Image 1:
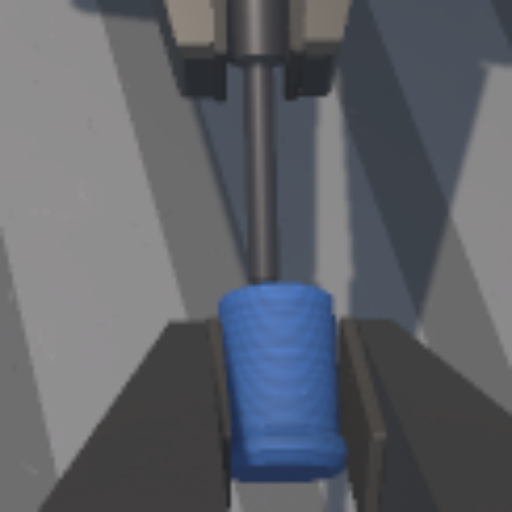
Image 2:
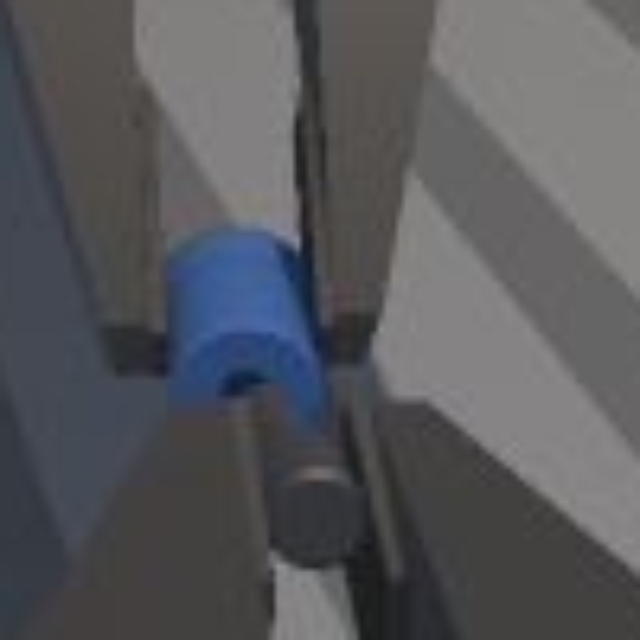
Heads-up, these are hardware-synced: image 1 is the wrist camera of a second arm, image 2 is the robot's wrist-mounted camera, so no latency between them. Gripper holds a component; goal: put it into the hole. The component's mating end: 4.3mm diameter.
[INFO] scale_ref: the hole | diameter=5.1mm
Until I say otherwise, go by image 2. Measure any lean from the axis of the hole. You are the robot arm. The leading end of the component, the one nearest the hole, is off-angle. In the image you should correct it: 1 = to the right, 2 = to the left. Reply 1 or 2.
1
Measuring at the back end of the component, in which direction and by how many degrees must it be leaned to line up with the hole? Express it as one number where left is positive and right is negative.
+3°
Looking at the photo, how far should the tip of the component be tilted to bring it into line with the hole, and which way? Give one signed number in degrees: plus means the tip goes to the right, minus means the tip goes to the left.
3°
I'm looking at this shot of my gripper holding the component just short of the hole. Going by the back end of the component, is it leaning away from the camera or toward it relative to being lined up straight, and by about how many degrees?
Toward the camera, 16°
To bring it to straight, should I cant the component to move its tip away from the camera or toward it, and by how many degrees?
Tip toward the camera, 16°
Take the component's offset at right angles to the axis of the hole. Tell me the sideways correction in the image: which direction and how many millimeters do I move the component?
Left, 2 mm
